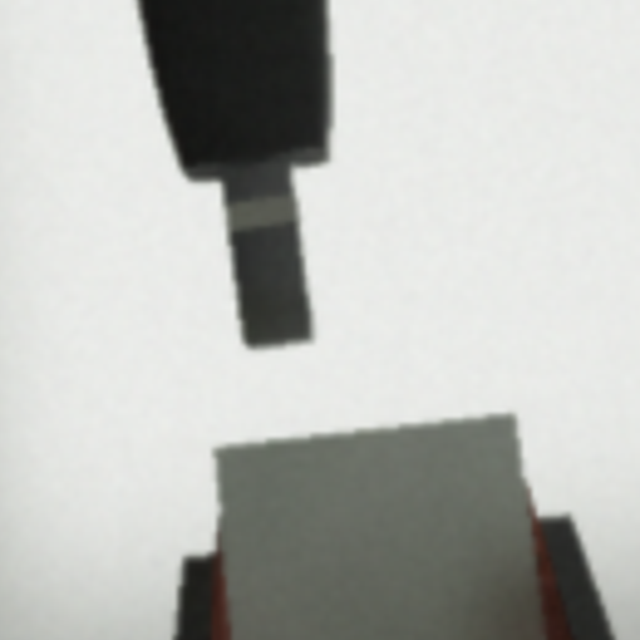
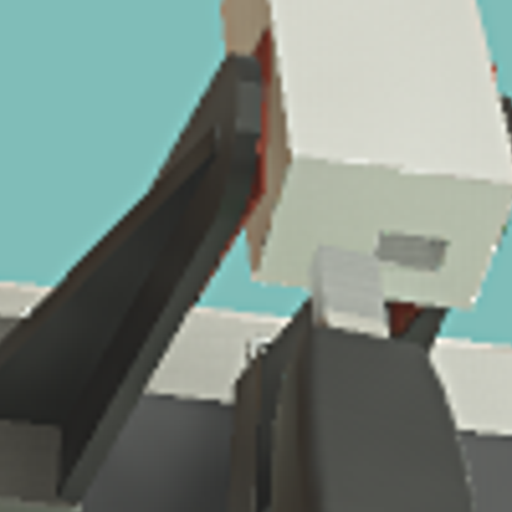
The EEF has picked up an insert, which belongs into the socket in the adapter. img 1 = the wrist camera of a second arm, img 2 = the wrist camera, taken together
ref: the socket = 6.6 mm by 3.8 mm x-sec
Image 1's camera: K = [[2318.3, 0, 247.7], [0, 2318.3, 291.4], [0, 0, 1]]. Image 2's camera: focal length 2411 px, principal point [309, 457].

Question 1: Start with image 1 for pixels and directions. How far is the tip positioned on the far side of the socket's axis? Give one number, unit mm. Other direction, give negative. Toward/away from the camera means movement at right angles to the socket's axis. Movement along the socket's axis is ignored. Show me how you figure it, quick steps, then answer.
Image 1: tip at [280, 346], socket at [403, 430]
Image 2: tip at [342, 260], socket at [409, 252]
Let g be the gap along the axis, d the offset away from image 1's camera, and s the offset to the right in image 1
s ≈ -8.6 mm
In image 1 it looks 7.6 mm out along the axis: 1.0 g - 0.08 d = 7.6
In image 2 it looks -0.5 mm out along the axis: 0.65 g - 0.69 d + 0.3 s = -0.5
Solving: g = 8.0 mm, d = 4.5 mm
Answer: 4.5

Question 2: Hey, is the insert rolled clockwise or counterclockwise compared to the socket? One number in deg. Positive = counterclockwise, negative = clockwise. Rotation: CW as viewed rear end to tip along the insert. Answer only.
-4

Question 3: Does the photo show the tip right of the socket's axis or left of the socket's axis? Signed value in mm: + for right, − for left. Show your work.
Tip at [280, 346], socket at [403, 430]
Gap along the axis ≈ 7.9 mm
Pushed straight in, it lands at [291, 447]
Its miss has a component of 112.6 px left
Scale that way ≈ 13.08 px/mm
Offset = 112.6 / 13.08 = 8.6 mm
Answer: -8.6

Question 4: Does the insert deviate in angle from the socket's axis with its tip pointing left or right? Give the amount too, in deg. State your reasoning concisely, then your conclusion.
Tip at [280, 346]
20 mm back along its center line: [247, 98]
If it were straight, that would be at [253, 97]
The difference has a component of 6.2 px left
At about 12.61 px/mm, that's 6.2 / 12.61 = 0.5 mm
Its rear end leans asin(0.5 / 20) = 1° that way, so its tip points right
Answer: right, 1°
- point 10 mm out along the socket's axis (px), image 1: [387, 300]
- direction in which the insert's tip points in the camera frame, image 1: [0.13, 0.98, -0.15]
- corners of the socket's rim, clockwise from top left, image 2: [381, 233], [447, 242], [436, 272], [371, 263]
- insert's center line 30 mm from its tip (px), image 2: [370, 493]
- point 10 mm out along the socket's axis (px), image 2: [422, 321]
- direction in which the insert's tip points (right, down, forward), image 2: [-0.07, -0.70, 0.71]
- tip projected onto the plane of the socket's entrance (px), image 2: [333, 205]
